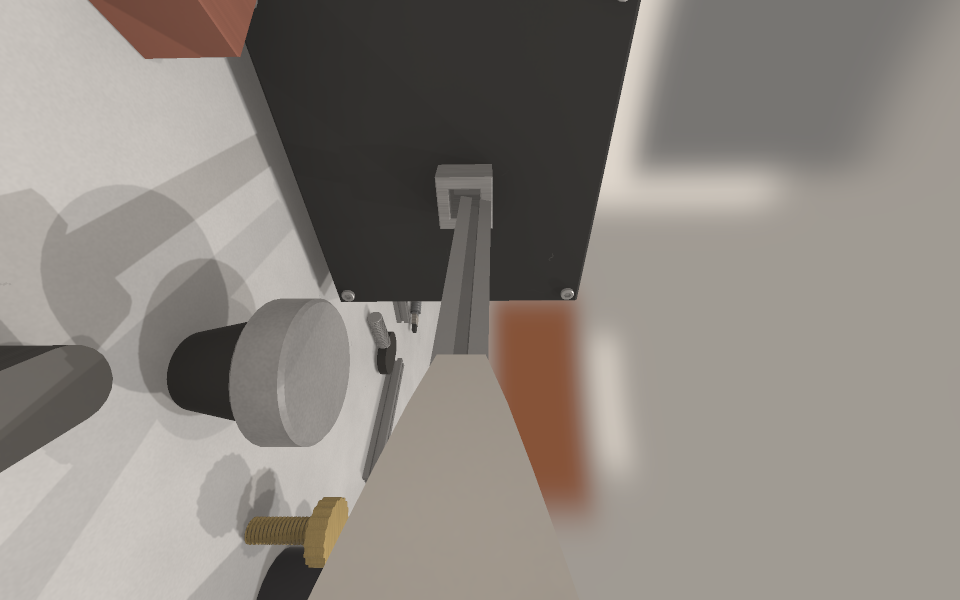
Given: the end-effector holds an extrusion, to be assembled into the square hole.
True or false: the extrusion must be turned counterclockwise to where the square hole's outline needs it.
True

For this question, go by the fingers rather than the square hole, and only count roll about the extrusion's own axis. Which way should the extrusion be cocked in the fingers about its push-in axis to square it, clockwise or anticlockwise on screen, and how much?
anticlockwise, 11°

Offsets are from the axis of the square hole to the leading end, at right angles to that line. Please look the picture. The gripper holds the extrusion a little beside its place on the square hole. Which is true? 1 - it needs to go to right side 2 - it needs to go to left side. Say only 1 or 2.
2

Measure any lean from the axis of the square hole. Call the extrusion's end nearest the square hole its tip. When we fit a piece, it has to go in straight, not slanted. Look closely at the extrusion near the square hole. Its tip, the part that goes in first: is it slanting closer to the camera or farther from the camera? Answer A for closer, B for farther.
B

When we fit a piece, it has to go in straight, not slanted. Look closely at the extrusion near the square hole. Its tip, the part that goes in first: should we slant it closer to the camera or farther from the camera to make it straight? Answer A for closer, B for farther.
A

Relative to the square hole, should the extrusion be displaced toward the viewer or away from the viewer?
Toward the viewer
